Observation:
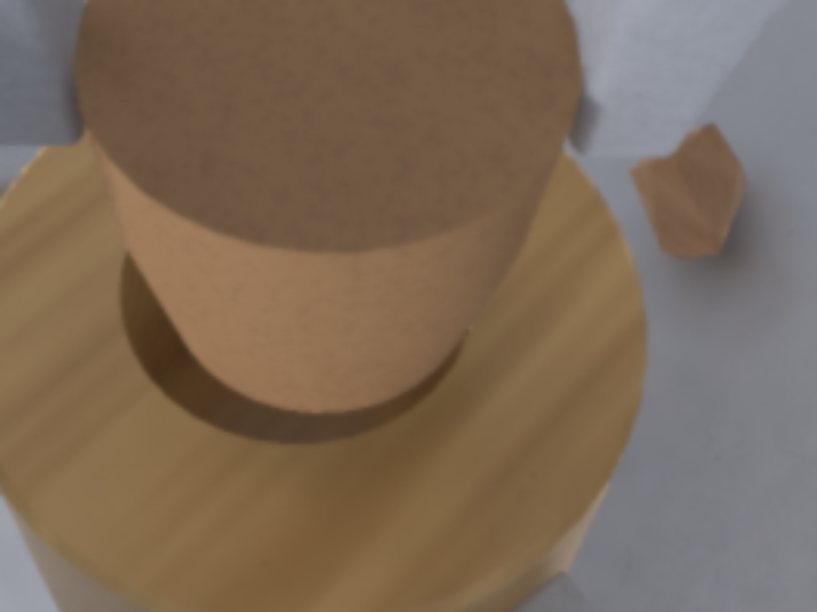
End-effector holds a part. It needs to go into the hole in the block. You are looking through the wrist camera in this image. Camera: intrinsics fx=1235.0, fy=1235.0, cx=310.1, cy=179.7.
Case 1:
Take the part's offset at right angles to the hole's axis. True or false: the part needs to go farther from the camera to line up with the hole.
True
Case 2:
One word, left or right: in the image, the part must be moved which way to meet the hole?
left
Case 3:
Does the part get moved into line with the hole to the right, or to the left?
left
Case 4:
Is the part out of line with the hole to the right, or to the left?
right
